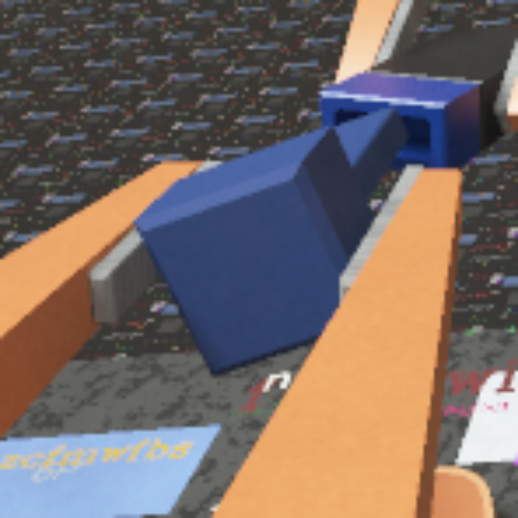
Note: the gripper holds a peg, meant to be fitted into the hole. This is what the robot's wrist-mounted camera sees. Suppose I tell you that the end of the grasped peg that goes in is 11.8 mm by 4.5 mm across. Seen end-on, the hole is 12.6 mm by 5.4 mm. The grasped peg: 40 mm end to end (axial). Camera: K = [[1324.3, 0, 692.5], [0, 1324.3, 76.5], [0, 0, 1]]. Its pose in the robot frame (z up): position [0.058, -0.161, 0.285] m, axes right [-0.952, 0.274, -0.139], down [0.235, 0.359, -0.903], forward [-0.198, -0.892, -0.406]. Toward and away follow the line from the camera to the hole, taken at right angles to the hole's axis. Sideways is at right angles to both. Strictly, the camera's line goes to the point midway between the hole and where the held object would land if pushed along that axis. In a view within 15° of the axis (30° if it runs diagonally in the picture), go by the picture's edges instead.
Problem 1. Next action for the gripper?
Swing the peg's rear end 9 degrees up in the image and 11 degrees away from the camera, pivoting on its tip. Twist it 22 degrees clockwise, as seen from its rear end. Shift the peg 1.2 mm down in the image and 1.4 mm toward the camera. Then push it straight in.
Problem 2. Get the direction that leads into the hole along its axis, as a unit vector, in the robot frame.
[-0.46, -0.86, -0.21]
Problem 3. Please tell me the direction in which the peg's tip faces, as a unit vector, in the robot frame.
[-0.24, -0.96, -0.15]
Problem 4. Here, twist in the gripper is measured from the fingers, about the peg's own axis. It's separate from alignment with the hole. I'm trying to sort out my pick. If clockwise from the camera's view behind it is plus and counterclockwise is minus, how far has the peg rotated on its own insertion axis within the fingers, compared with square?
-22°
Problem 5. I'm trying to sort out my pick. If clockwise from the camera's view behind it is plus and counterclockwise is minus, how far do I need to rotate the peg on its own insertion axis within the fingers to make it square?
22°
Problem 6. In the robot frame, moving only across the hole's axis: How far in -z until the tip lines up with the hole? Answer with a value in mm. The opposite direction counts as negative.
+0.5
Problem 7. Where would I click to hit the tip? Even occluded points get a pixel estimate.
(357, 137)
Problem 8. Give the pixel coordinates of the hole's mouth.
(382, 134)
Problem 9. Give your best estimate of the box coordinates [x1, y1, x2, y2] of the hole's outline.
[333, 108, 431, 161]
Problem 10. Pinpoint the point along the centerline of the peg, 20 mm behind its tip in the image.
(312, 197)
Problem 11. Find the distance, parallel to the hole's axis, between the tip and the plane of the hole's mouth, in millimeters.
2.6 mm
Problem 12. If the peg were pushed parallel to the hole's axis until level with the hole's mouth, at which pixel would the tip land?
(367, 131)
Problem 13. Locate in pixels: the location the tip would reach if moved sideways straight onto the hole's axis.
(372, 140)
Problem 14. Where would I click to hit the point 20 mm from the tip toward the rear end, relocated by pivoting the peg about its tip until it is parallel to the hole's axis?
(267, 188)
